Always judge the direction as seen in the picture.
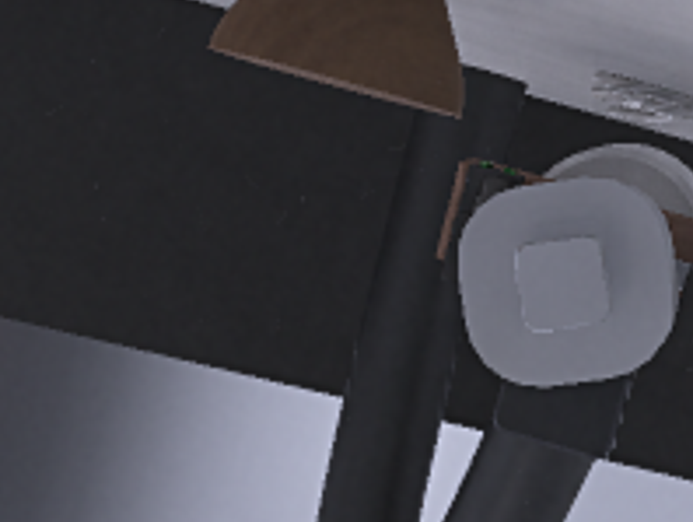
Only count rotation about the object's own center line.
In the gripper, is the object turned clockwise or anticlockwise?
anticlockwise
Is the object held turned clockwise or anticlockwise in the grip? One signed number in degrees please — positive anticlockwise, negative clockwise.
+24
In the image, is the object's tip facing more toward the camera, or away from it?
toward
